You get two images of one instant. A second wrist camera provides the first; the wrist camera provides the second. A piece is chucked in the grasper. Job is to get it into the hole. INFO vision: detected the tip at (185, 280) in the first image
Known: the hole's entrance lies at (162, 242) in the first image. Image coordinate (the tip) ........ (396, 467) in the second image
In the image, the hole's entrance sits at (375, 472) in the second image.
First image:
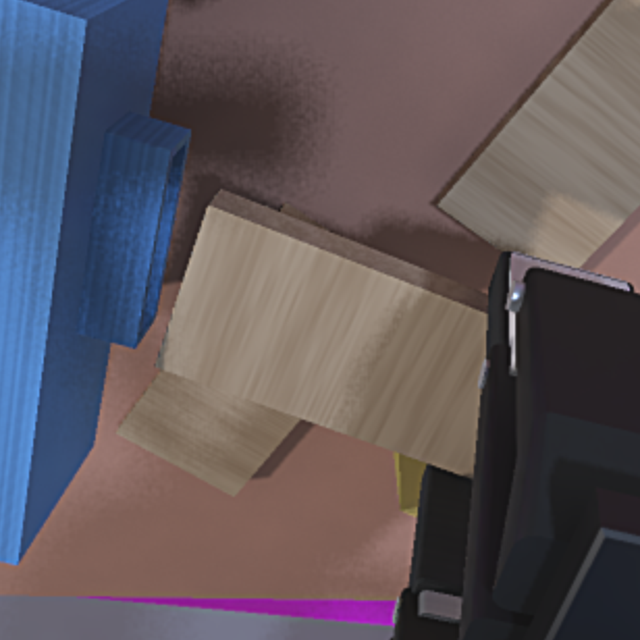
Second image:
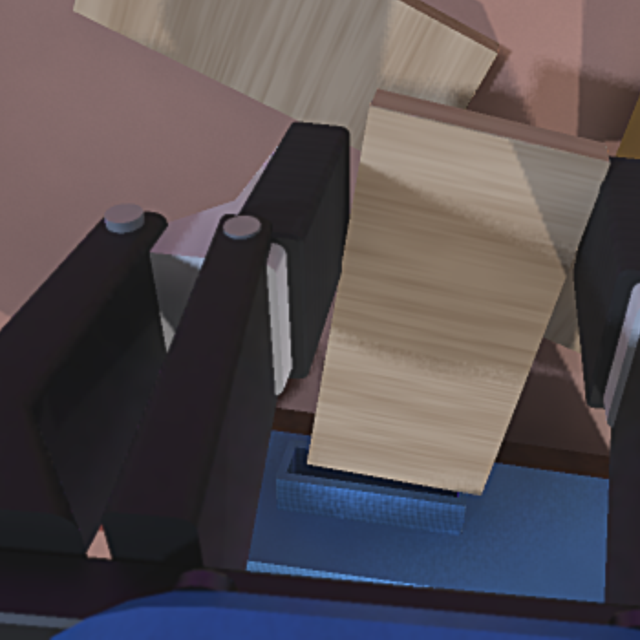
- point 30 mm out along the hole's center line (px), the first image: (318, 286)
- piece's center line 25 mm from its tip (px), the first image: (311, 327)
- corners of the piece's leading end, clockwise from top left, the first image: (220, 188), (166, 346), (154, 366), (208, 204)
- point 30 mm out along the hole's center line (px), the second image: (383, 381)
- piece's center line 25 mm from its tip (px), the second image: (417, 392)
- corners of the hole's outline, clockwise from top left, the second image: (295, 447), (461, 471), (458, 497), (286, 472)
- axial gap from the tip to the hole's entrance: 6.2 mm
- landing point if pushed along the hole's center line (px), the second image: (395, 485)
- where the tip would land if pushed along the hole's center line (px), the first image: (153, 271)
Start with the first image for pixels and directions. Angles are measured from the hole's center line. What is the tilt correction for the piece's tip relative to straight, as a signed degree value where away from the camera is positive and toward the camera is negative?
+3°
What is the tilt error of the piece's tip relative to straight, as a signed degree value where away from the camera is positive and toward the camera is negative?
-3°
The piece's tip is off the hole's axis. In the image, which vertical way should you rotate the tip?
Down
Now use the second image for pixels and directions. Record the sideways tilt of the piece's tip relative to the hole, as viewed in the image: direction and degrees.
Left, 6°
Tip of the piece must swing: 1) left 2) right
2
